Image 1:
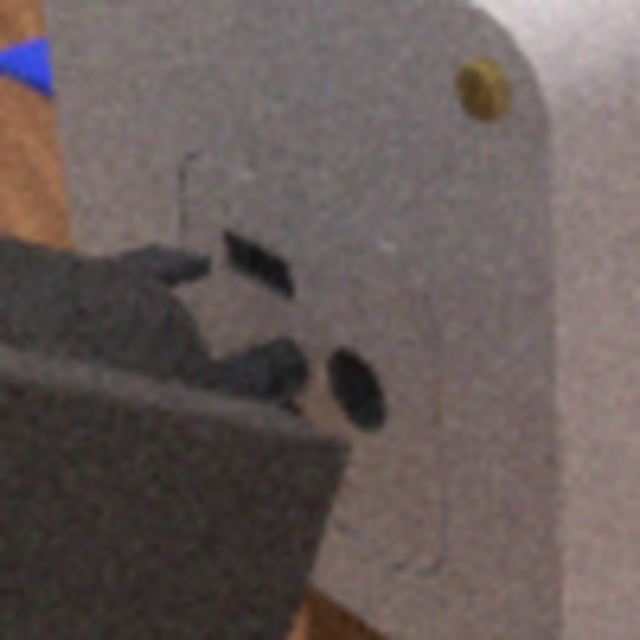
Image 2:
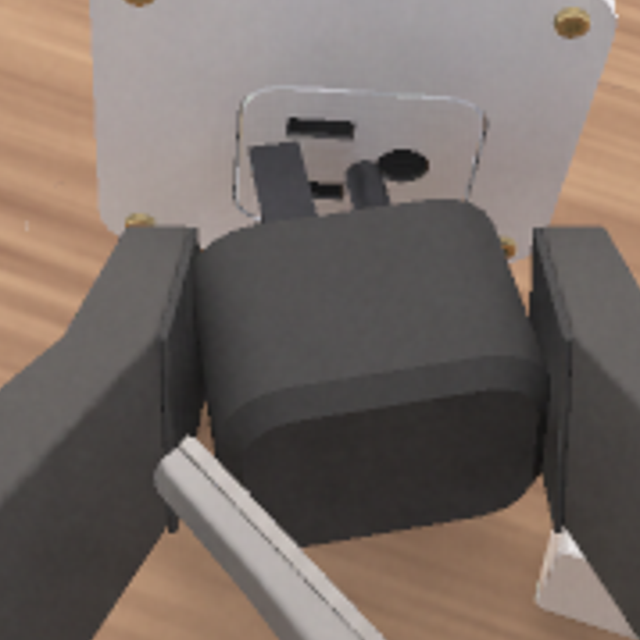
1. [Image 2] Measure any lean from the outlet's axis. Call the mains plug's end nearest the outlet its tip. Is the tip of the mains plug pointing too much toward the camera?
No

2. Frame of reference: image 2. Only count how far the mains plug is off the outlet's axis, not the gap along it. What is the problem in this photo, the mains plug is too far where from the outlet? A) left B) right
A

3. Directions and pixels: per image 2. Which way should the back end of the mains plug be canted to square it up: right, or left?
It should be canted left.

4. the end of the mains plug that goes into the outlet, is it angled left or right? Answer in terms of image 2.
left

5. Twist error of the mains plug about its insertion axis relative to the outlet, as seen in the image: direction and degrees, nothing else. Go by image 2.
counterclockwise 6°

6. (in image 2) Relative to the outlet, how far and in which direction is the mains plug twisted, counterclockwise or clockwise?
It's twisted 6° counterclockwise.
